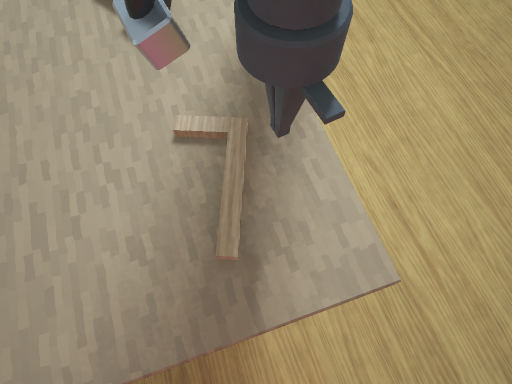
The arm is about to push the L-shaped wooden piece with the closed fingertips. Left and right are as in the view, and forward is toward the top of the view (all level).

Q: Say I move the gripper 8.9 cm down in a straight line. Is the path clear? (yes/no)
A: yes
